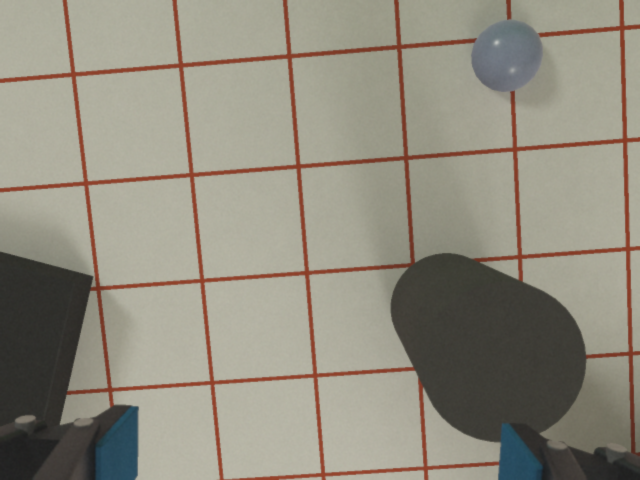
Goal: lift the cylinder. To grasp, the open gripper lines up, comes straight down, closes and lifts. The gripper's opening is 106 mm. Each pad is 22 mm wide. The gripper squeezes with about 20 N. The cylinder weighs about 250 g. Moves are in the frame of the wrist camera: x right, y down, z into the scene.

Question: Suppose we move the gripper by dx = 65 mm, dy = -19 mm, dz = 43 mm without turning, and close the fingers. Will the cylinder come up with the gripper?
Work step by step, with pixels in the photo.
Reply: Open fingertips: (350, 346) and (632, 359)
Their height above the table: 91 mm
Way in: clear.
The fingers overlap it by 3 mm from their tips.
Width at the pads: 60 mm
Once gripped, the pads press on it head-on.
Weight: about 250 g
Center of mass: (468, 330), 3 mm horizontally from the middle of where it's gripped
The pads can hold that.
Answer: Yes.

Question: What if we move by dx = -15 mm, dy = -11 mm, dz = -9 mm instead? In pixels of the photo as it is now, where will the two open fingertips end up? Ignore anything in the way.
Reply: (71, 413) and (454, 432)

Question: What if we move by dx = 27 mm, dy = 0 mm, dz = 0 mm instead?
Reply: (231, 440) and (592, 458)

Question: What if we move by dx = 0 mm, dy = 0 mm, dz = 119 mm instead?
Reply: (218, 352) and (419, 361)

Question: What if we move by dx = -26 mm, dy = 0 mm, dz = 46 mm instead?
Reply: (114, 393) and (389, 406)

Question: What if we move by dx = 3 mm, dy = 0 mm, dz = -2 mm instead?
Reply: (147, 442) and (511, 460)
